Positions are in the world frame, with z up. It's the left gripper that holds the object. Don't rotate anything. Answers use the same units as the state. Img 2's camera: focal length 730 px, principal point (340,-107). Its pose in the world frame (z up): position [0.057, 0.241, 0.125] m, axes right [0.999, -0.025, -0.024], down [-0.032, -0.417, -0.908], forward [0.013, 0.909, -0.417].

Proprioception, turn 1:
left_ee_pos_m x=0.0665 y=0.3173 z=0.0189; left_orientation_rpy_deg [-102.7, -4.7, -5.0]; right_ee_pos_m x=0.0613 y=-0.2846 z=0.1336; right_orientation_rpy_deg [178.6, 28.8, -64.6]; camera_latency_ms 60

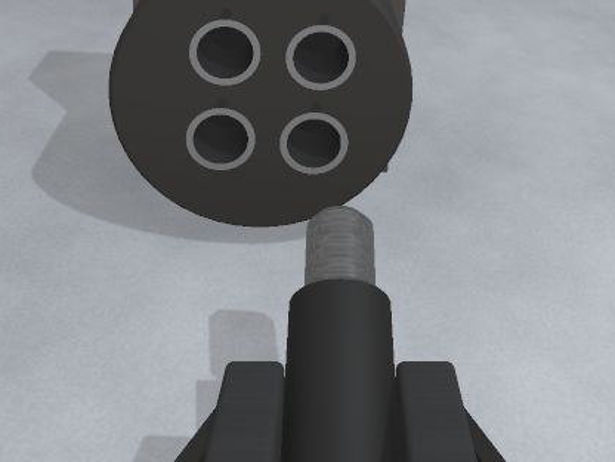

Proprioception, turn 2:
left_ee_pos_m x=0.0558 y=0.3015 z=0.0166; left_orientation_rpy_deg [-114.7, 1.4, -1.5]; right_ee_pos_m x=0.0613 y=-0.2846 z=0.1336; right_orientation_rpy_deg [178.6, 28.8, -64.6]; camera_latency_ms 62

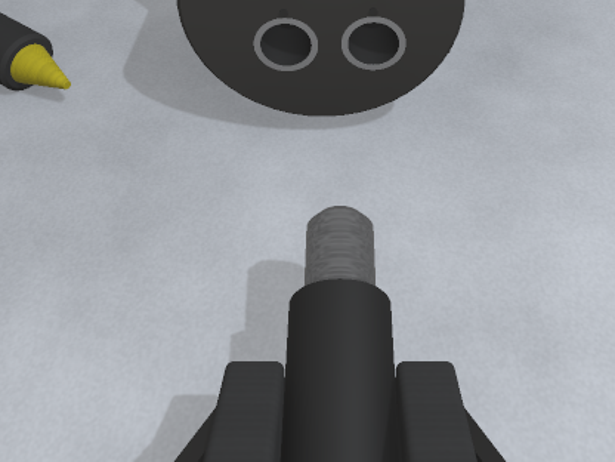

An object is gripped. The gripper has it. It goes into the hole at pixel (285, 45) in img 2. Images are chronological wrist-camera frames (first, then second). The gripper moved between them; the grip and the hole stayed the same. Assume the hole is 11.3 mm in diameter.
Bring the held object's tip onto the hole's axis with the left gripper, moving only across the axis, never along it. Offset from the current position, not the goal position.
x=-0.0123 y=0.0004 z=0.0023
